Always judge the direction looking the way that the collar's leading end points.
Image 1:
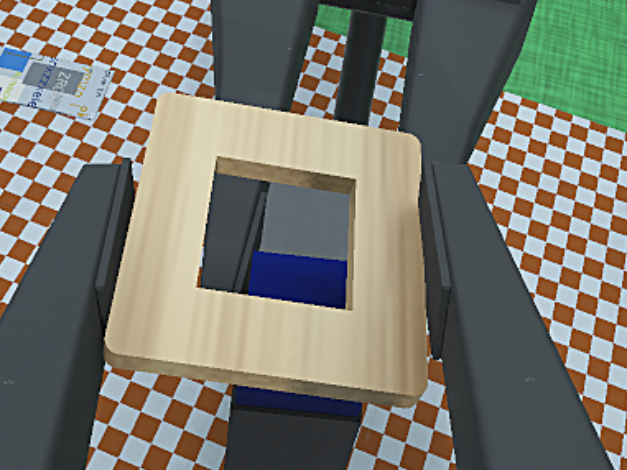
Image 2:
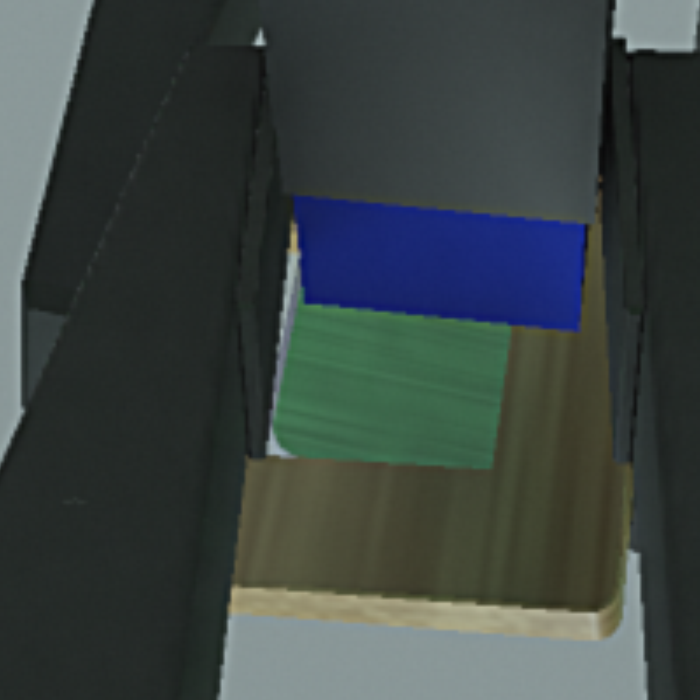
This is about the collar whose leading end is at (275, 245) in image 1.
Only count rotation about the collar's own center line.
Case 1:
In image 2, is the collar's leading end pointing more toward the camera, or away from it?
Toward
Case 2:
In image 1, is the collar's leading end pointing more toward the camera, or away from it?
Away
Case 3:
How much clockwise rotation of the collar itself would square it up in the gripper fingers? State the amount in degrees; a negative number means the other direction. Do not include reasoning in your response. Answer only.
-4
